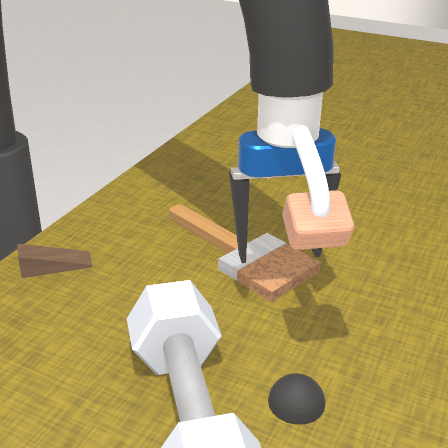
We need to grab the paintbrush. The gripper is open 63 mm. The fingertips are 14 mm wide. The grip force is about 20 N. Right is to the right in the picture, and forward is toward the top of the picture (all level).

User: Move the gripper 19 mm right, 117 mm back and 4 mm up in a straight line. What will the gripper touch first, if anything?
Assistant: Nothing
